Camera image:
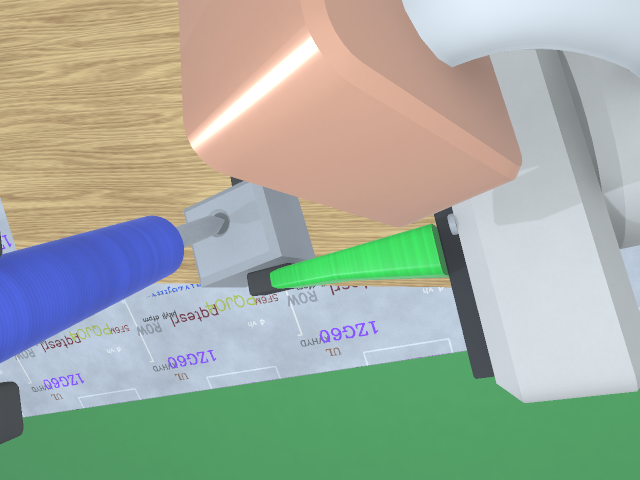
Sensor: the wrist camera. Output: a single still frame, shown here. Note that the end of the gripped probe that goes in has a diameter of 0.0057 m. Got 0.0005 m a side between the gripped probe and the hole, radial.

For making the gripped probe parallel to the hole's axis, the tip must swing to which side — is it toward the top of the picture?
no
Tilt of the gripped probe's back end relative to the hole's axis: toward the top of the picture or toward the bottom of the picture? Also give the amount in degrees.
14.2 deg down
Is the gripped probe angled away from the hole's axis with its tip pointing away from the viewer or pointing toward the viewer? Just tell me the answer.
away
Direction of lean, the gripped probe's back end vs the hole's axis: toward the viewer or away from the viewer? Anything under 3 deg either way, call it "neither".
toward
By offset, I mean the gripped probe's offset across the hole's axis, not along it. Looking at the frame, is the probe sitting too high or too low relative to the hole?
Too high
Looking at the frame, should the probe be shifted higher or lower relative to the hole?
Lower
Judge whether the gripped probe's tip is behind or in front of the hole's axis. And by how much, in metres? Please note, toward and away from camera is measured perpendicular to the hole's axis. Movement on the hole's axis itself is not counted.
0.0020 m in front
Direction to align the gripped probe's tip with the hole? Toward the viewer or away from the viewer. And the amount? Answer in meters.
0.0020 m away
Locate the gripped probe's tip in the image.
x=223, y=220
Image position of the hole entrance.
x=217, y=223
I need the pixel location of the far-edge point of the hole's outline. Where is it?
x=209, y=221
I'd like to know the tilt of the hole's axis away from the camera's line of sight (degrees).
36.3
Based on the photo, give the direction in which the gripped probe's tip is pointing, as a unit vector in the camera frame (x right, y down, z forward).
[0.23, -0.20, 0.95]
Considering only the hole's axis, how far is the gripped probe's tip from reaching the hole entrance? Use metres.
0.0003 m
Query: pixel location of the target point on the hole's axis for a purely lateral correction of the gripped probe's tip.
x=217, y=222
